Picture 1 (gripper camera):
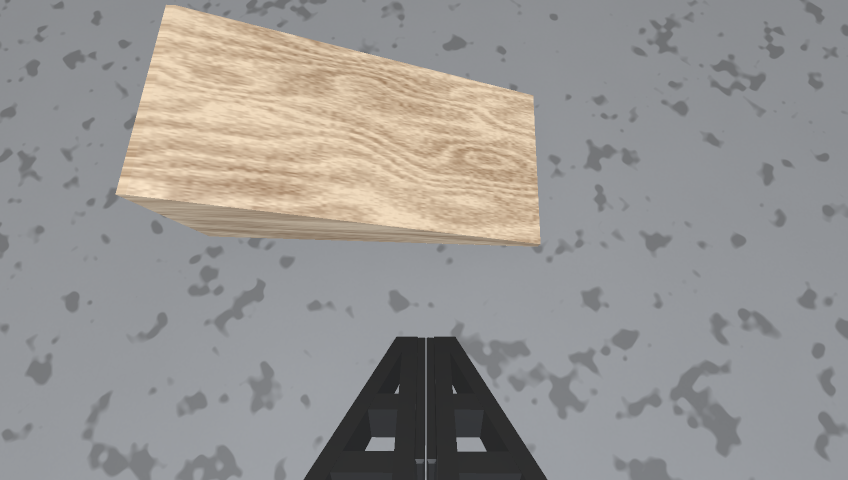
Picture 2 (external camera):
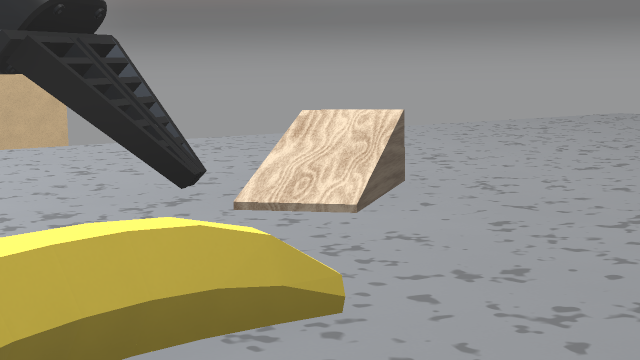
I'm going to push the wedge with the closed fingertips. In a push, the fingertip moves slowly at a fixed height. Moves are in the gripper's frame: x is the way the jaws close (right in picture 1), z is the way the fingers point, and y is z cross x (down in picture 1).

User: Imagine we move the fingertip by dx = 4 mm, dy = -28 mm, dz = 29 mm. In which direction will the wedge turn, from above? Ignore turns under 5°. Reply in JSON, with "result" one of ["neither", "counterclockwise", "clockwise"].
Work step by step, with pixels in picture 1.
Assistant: The push goes from [425, 348] to [442, 191].
In picture 1, it goes mostly up.
The center of mass is at [325, 146]. Projected to the push's height, it's at [329, 153].
The push's line passes right of the center of mass.
Pushing up, right of the center of mass, turns it counterclockwise.
Answer: {"result": "counterclockwise"}
